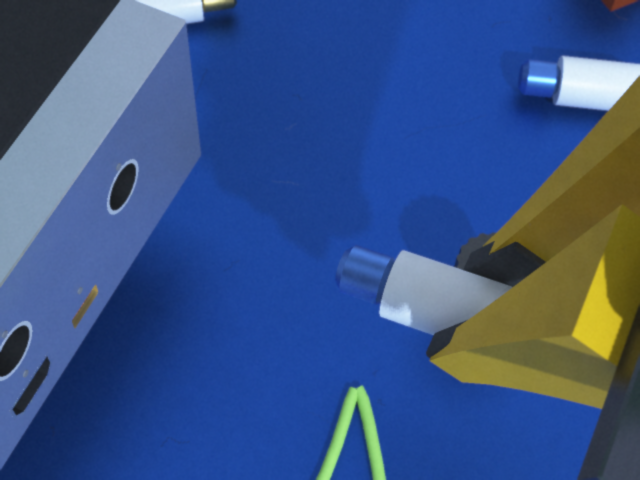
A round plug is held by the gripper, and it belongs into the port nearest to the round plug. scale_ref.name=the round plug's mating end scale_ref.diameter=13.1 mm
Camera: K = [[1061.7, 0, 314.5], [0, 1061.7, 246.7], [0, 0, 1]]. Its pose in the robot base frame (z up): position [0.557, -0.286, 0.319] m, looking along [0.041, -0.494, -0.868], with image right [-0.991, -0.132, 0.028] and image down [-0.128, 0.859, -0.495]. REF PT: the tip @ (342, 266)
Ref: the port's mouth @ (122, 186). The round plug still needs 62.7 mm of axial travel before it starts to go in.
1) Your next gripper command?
Swing the round plug's tail end 4° toward the bottom of the picture and 3° away from the viewer, pivoting on its tip. Move the round plug 3.2 mm toward the bottom of the picture and 2.8 mm toward the viewer. Then push it straight in.
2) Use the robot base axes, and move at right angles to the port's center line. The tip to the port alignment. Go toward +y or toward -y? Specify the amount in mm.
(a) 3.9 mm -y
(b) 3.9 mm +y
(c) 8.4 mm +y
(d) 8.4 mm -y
b
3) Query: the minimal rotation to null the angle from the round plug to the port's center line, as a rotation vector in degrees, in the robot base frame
[-1, -4, -2]
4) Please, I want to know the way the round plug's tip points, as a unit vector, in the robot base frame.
[0.96, -0.27, -0.08]
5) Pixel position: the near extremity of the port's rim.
(113, 183)
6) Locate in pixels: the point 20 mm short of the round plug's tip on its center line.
(414, 291)
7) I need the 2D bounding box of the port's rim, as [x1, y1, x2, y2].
[109, 163, 136, 210]
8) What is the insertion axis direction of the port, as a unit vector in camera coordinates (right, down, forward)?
[-0.91, -0.38, 0.19]
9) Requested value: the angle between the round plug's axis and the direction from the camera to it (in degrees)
78
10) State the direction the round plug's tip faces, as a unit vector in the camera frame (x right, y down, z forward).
[-0.92, -0.31, 0.24]
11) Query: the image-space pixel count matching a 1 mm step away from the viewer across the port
1.4
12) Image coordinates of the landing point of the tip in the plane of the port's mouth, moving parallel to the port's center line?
(131, 177)
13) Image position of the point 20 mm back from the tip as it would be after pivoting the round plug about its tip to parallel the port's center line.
(413, 296)
